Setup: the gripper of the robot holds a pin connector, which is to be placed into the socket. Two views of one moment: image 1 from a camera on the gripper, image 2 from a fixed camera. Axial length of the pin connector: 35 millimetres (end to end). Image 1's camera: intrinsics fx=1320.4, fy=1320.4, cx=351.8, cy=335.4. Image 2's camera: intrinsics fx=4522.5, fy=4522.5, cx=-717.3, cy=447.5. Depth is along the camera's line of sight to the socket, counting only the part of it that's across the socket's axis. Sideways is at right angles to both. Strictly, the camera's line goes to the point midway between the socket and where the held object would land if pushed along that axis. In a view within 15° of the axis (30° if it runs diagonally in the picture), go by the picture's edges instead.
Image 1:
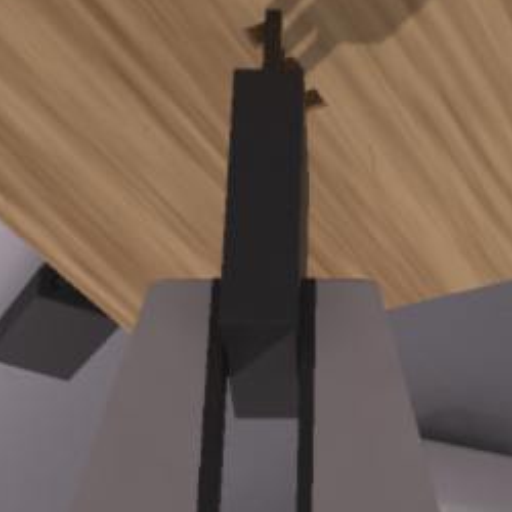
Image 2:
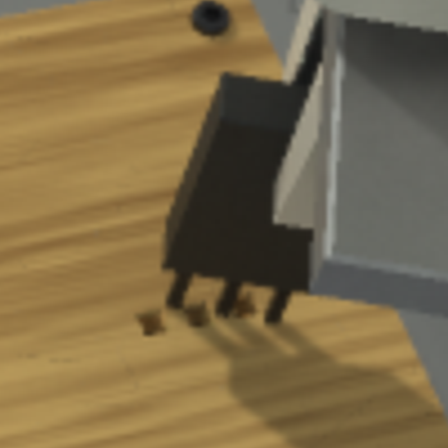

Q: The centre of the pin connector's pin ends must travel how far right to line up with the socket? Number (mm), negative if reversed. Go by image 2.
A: -2.0
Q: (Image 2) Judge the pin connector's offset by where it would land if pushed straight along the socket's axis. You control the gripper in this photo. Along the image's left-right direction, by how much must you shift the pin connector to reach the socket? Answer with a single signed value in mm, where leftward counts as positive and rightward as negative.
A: +2.0 mm
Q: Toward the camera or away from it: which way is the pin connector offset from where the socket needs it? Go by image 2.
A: Away
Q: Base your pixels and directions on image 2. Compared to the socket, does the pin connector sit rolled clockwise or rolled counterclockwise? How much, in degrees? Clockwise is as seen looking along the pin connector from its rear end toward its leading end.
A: 24.5° clockwise
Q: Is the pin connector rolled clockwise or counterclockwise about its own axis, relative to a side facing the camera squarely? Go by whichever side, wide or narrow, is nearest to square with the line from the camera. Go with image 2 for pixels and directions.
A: Counterclockwise
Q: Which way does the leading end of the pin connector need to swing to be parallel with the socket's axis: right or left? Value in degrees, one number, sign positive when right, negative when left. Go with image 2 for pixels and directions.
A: 0.0
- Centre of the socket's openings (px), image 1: (286, 69)
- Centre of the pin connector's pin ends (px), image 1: (276, 53)
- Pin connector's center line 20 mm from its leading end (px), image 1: (269, 224)
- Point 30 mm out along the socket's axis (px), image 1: (277, 334)
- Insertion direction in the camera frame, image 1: [0.00, -0.86, 0.51]
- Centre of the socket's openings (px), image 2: (199, 314)
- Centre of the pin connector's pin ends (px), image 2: (222, 310)
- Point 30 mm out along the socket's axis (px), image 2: (268, 143)
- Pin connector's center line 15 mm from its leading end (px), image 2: (256, 227)
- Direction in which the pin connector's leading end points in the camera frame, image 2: [-0.05, 0.53, 0.85]
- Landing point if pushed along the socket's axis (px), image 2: (221, 311)
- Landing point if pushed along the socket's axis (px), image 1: (276, 52)
